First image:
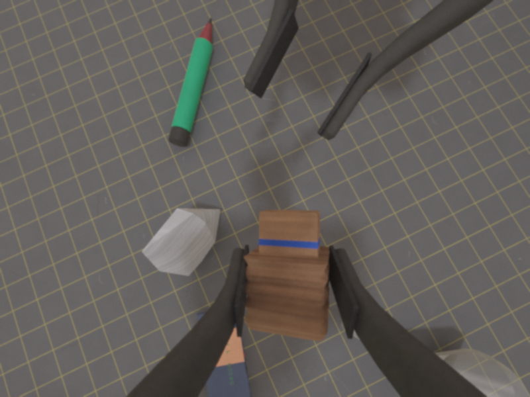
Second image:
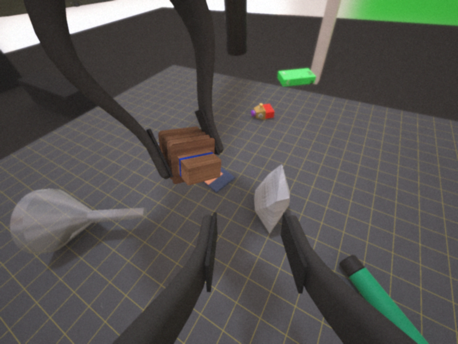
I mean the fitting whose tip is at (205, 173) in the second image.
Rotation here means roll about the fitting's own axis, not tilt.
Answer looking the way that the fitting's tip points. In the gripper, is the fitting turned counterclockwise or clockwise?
counterclockwise
